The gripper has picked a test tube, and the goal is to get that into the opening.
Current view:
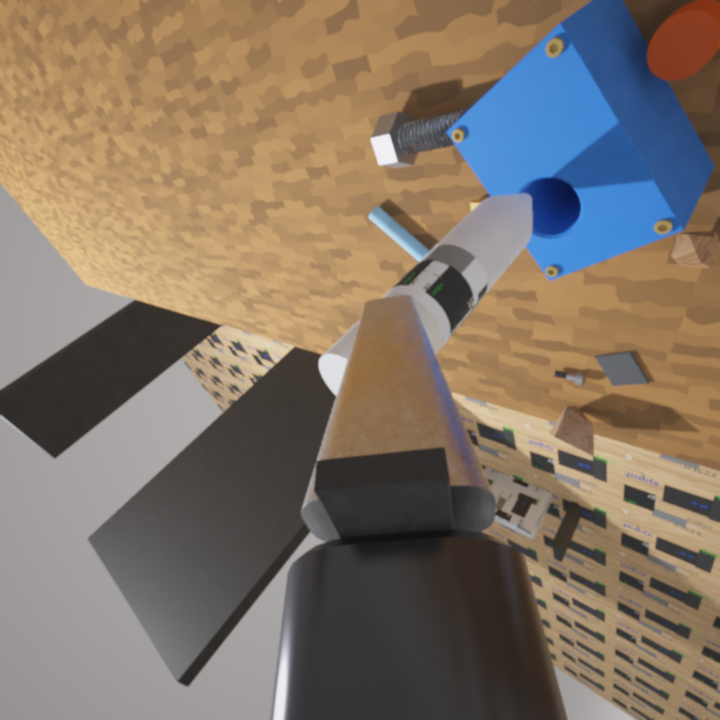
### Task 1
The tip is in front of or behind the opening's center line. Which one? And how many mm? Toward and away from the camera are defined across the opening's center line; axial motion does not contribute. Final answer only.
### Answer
in front, 1.2 mm
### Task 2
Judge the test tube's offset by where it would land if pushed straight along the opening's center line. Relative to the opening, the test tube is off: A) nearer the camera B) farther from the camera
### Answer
A
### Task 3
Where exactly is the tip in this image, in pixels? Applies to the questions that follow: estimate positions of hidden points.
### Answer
[524, 200]
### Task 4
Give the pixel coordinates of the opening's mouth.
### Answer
[547, 208]
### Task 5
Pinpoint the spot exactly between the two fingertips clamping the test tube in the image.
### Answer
[394, 334]
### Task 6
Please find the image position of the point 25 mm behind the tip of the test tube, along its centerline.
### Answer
[502, 224]
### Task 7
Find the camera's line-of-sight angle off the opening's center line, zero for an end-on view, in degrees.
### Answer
33 deg
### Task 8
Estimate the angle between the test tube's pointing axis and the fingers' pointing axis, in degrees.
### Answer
38 deg
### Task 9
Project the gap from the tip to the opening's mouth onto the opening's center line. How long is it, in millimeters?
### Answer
7.8 mm
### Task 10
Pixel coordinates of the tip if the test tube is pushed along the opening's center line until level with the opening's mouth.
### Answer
[531, 193]
